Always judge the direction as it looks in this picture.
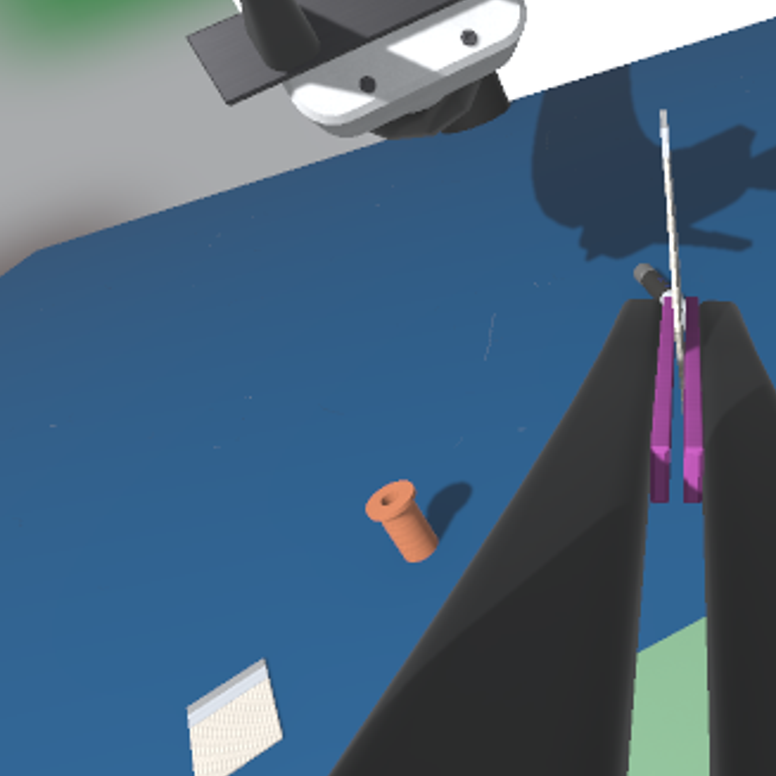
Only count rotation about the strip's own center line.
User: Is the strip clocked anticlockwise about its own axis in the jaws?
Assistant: Yes
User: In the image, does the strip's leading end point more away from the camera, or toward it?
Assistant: Away
